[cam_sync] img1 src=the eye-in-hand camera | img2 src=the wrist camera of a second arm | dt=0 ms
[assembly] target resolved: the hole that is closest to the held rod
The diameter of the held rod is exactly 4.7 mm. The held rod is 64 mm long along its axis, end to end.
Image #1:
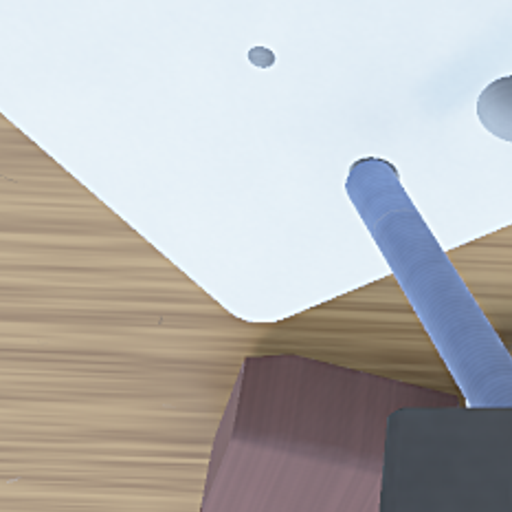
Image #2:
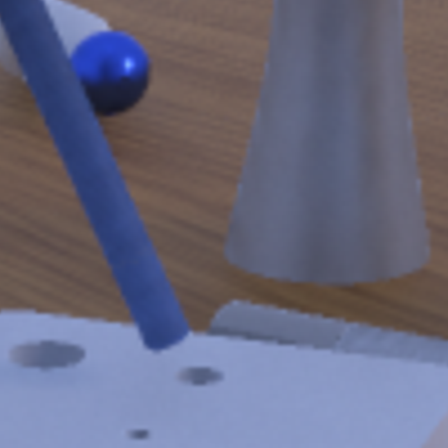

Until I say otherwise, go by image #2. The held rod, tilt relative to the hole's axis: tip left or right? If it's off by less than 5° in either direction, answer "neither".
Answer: right
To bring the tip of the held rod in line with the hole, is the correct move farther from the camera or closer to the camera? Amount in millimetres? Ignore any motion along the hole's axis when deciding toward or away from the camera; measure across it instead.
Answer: 2.1 mm farther
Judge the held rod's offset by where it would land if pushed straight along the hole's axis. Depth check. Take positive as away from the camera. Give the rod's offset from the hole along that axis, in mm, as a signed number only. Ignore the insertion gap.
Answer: -2.1
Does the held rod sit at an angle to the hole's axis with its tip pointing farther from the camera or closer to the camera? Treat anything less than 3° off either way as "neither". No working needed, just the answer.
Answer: closer
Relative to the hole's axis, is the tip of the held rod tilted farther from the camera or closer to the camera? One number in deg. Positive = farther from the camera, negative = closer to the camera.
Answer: -11.0
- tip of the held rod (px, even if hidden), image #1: (368, 179)
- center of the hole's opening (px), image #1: (374, 175)
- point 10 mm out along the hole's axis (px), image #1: (364, 252)
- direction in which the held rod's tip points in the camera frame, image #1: [-0.40, -0.57, 0.72]
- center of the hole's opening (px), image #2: (198, 375)
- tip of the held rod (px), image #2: (170, 344)
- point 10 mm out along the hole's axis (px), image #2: (200, 281)
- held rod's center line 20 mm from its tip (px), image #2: (88, 160)
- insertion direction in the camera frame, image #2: [0.05, 0.92, 0.38]
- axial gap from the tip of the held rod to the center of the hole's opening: 4.1 mm
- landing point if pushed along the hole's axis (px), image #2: (169, 382)
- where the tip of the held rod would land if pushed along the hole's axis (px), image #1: (372, 148)
